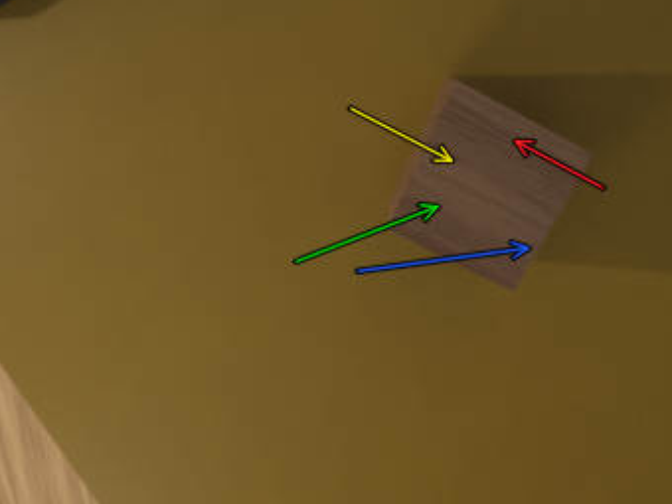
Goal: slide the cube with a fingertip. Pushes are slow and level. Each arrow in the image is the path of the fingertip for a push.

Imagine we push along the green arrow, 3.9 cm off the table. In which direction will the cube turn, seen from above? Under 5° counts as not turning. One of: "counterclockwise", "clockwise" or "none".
none
